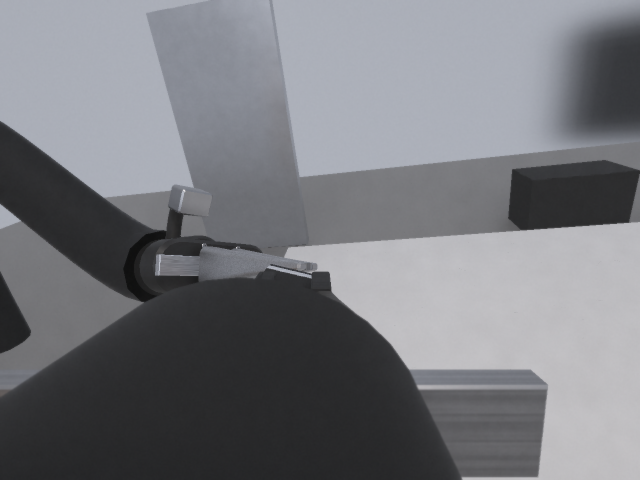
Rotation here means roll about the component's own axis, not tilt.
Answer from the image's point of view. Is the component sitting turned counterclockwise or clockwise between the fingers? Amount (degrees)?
13° clockwise

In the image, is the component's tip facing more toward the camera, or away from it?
Away
